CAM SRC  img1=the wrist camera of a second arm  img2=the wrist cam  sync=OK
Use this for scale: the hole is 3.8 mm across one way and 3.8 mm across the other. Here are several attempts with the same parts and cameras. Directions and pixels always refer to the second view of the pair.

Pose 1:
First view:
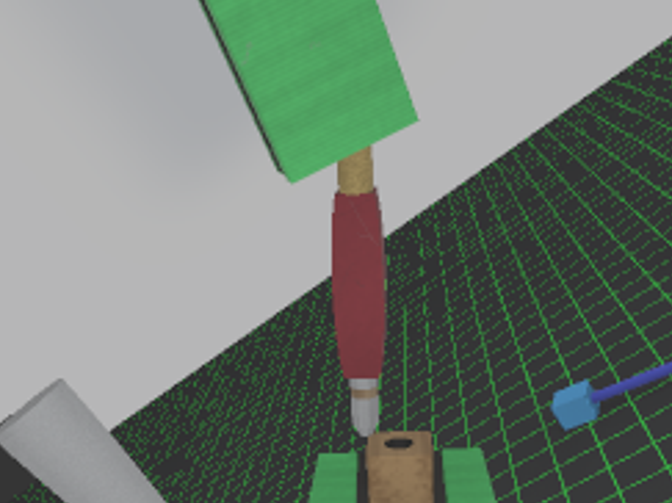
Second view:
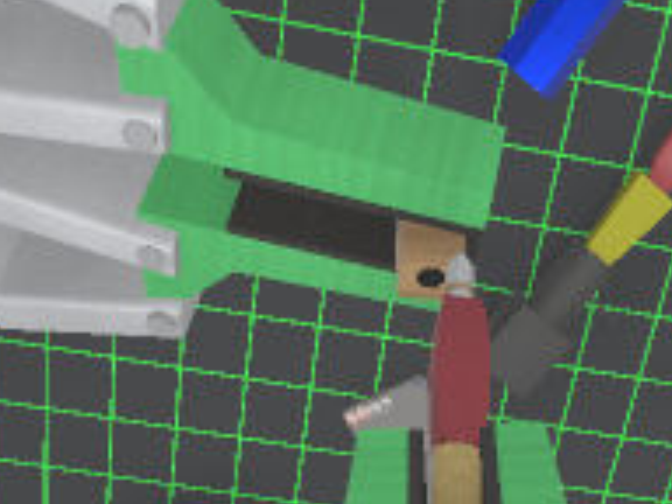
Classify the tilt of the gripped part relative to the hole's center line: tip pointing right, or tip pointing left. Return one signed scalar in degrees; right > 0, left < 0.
3
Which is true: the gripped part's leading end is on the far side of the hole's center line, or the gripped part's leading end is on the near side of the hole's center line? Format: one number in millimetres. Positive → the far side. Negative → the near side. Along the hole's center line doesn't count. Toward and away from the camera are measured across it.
-3.7
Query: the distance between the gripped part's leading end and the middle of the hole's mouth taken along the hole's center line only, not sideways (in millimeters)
0.2 mm

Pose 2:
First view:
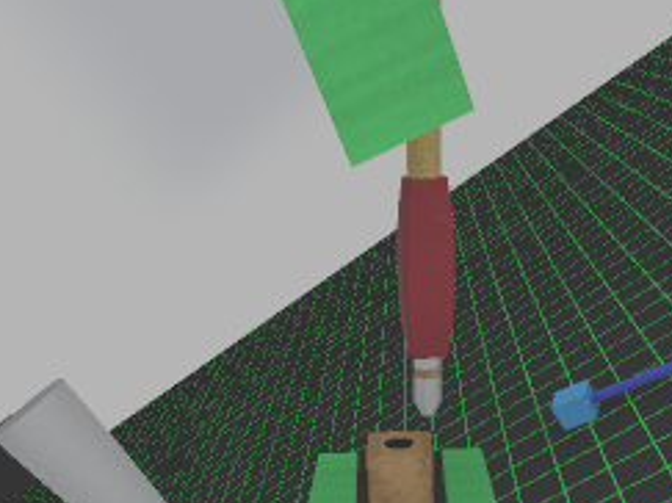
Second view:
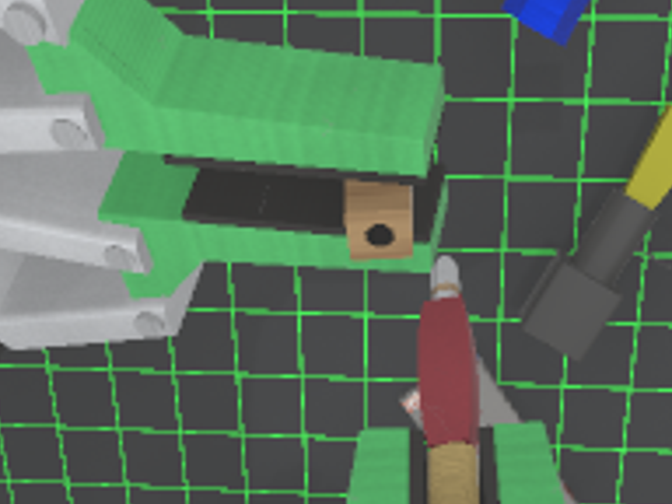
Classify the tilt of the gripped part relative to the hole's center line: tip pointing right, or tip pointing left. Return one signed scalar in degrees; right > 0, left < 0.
0
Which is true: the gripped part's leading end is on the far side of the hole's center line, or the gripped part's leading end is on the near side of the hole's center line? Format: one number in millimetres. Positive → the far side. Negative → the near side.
3.7
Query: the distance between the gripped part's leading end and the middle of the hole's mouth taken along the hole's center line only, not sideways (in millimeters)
0.8 mm
